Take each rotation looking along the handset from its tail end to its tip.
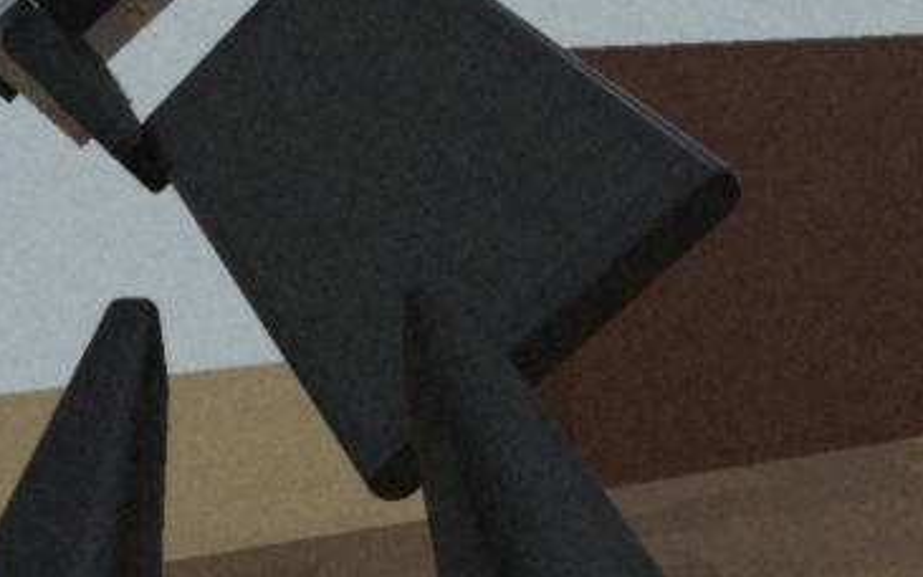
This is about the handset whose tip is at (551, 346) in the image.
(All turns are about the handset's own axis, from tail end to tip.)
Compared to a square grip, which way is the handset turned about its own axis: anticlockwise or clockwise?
Clockwise

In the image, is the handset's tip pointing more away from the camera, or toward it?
Toward

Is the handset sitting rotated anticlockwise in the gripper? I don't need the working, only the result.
No
